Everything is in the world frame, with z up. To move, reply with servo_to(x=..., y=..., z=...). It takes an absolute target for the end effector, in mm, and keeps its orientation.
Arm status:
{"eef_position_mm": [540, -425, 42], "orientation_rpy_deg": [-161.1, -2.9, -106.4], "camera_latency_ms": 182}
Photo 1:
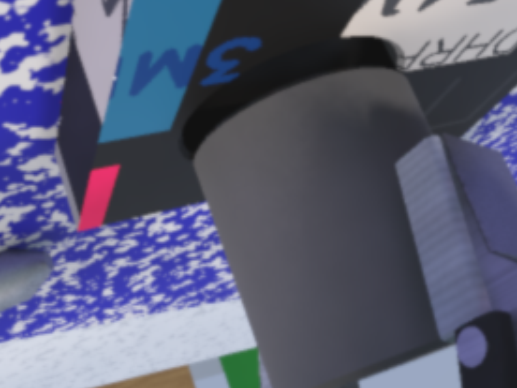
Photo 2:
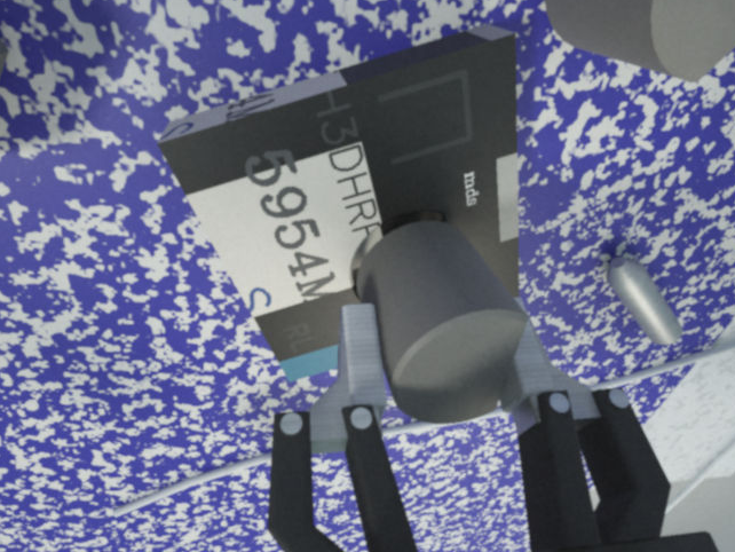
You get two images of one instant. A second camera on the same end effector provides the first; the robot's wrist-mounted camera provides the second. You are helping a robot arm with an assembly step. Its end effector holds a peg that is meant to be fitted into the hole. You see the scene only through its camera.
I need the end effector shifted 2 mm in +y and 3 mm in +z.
servo_to(x=540, y=-423, z=45)

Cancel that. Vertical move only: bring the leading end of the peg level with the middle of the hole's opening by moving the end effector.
servo_to(x=540, y=-425, z=39)
